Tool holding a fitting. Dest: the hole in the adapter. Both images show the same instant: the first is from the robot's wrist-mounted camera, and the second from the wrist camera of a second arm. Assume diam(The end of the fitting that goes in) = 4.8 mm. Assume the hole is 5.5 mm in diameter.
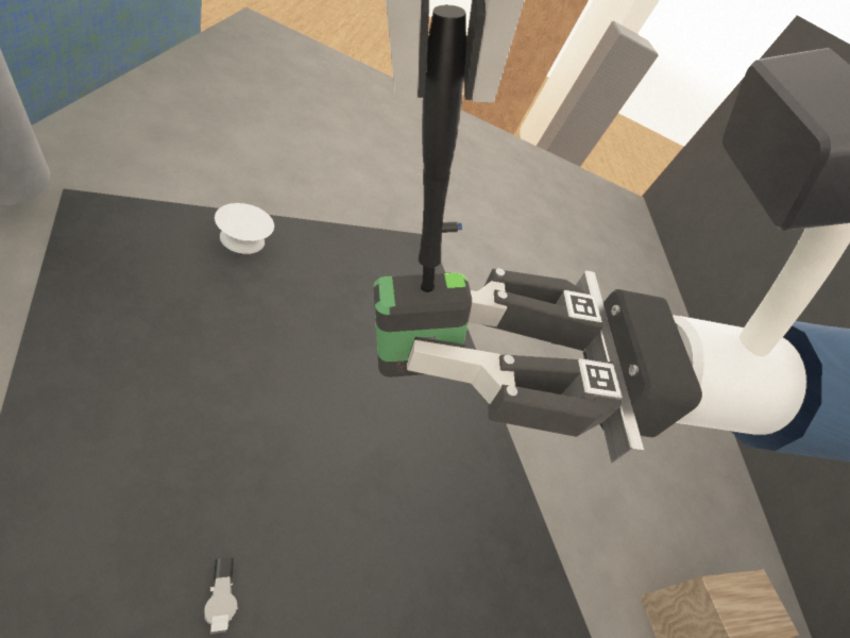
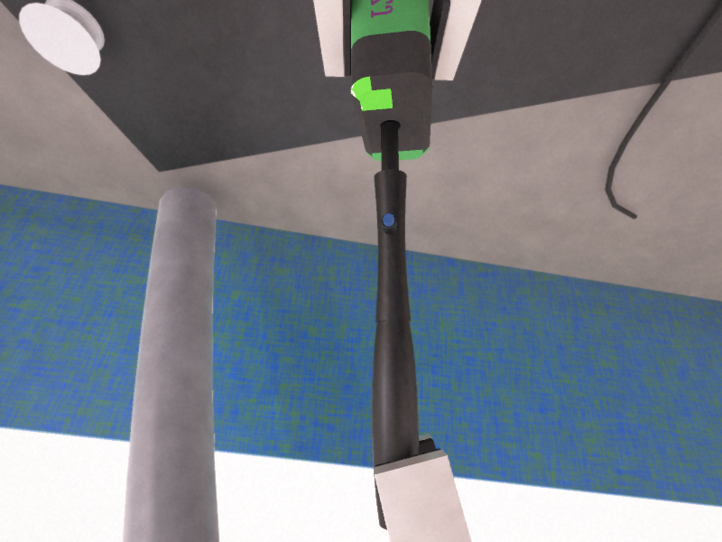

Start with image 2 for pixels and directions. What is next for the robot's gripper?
It's lined up and straight, so push it straight in.
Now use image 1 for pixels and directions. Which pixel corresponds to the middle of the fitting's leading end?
[427, 286]
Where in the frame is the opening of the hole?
[427, 286]
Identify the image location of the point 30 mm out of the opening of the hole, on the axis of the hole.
[431, 230]
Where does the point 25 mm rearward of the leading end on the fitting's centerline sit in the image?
[431, 240]
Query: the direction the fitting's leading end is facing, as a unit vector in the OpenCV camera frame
[-0.05, 0.61, 0.79]
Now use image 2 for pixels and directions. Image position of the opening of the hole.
[390, 126]
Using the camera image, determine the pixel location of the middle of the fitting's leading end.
[389, 126]
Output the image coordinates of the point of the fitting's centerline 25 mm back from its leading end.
[390, 211]
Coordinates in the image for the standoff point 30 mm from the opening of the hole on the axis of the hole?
[392, 228]
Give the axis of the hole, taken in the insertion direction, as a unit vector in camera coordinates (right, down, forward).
[0.00, -0.97, 0.23]
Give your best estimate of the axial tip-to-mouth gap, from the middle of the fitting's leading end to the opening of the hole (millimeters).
0
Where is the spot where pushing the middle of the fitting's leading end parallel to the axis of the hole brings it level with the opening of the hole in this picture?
[389, 126]
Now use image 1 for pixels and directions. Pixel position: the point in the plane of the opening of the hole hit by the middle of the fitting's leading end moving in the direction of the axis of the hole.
[427, 286]
